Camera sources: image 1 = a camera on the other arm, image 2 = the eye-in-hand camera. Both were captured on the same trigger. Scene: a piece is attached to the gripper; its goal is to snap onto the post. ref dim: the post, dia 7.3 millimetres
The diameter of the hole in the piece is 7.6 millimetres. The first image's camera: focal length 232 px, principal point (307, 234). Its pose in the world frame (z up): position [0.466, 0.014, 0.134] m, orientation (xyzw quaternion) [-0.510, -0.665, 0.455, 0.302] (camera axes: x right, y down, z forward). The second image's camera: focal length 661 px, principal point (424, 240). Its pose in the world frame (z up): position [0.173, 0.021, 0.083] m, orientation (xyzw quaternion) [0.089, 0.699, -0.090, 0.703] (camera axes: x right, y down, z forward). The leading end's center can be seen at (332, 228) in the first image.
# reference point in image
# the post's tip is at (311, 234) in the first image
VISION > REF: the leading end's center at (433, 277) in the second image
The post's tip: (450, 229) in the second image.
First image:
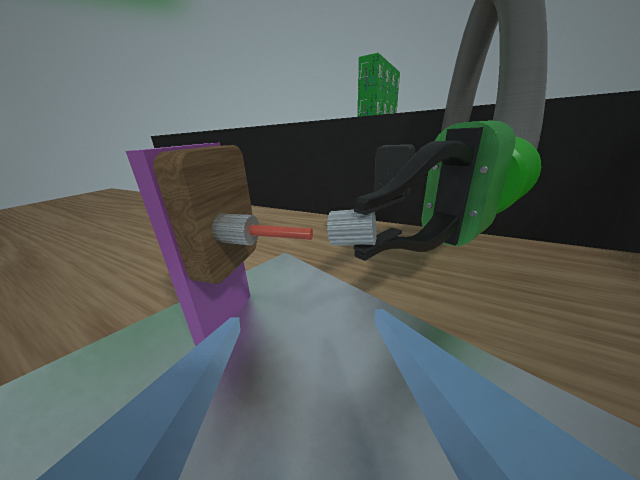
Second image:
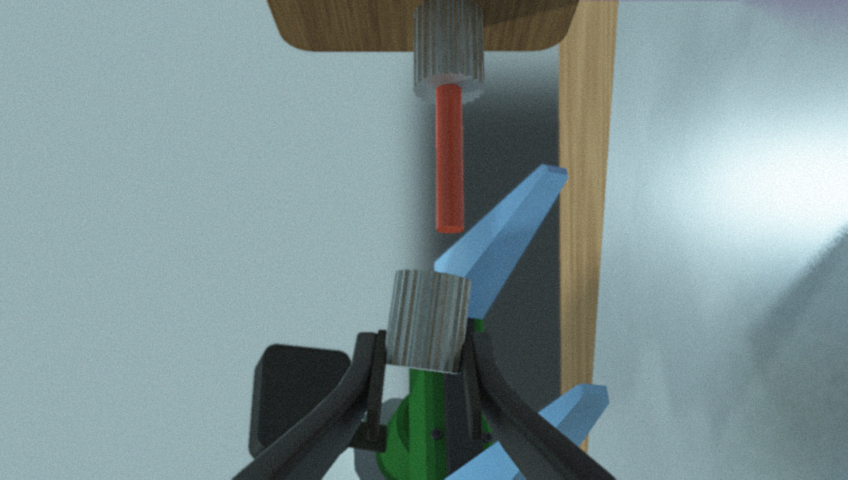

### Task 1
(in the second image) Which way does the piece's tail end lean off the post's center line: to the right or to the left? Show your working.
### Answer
Leading end at (433, 277)
20 mm back along its center line: (423, 353)
If it were straight, that would be at (433, 354)
The difference has a component of 10.3 px to the left
At about 3.92 px/mm, that's 10.3 / 3.92 = 2.6 mm
Its tail end leans asin(2.6 / 20) = 7° that way, so its leading end points to the right
Final answer: Left

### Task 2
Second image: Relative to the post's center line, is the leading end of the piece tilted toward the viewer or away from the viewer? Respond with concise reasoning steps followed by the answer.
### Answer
If it were straight, the piece would be seen about 79° from end-on
It's seen about 81° from end-on
Its tail end leans 81 - 79 = 2° away from the viewer, so its leading end points toward the viewer
Final answer: Toward
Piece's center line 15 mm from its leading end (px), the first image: (358, 227)
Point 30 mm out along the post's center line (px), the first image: (361, 237)
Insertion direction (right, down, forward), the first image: [-0.95, -0.07, 0.30]
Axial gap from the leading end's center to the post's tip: 13.0 mm
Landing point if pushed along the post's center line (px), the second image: (433, 229)
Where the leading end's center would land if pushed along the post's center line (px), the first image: (311, 227)
